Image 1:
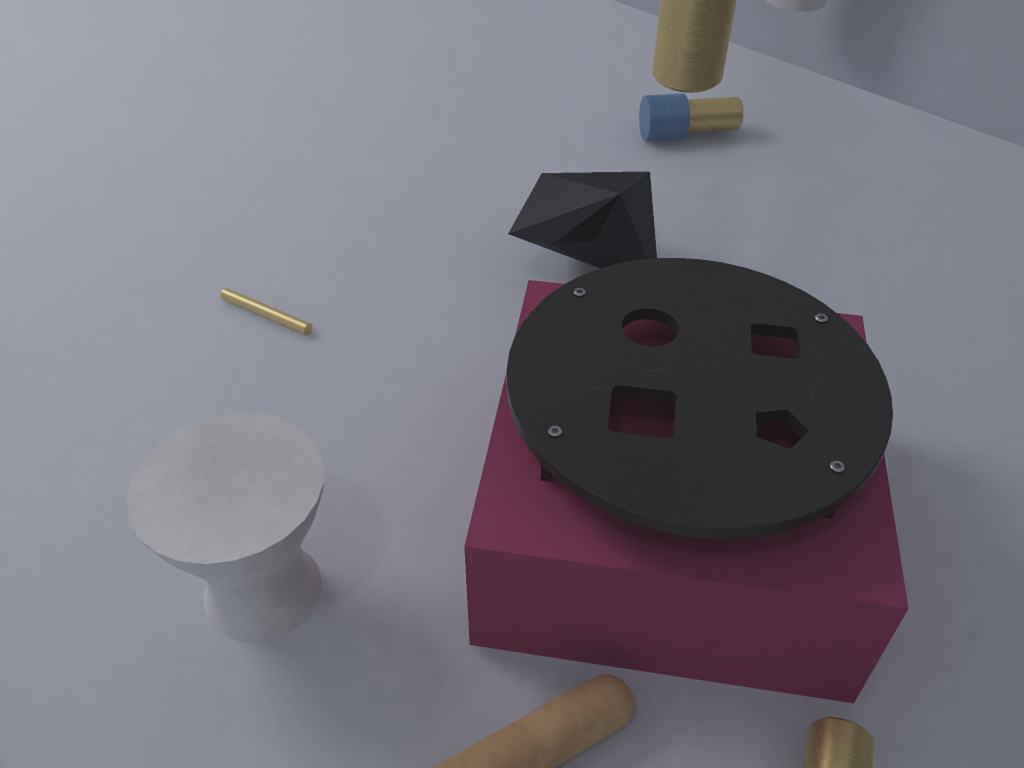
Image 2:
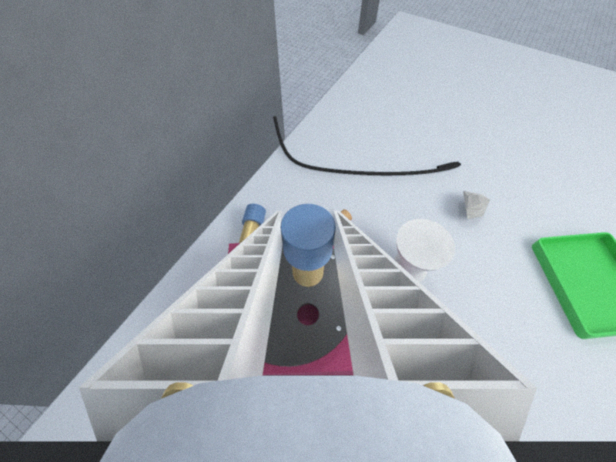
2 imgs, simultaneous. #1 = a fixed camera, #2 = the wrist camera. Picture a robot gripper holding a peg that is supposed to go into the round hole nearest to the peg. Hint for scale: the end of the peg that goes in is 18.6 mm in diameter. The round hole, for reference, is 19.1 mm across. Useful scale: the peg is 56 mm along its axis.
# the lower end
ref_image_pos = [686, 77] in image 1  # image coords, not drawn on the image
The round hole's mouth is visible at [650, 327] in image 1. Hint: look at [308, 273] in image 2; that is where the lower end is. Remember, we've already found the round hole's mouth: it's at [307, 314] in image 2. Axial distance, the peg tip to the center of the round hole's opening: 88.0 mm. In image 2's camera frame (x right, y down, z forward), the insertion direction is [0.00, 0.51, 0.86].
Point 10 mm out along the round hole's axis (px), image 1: [653, 303]
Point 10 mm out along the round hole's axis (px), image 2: [307, 310]
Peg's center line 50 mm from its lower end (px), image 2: [308, 232]
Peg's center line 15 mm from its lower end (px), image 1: [694, 22]
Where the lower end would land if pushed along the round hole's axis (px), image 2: [307, 314]
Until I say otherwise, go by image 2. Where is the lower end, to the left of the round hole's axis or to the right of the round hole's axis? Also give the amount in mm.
0.0 mm
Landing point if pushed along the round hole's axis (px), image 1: [650, 327]
